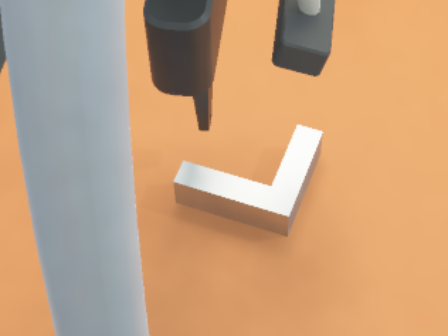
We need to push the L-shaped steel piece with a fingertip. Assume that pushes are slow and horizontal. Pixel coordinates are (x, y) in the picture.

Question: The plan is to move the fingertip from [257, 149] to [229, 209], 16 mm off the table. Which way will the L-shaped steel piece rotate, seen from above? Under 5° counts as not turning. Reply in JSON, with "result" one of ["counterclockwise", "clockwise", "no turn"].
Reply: {"result": "counterclockwise"}
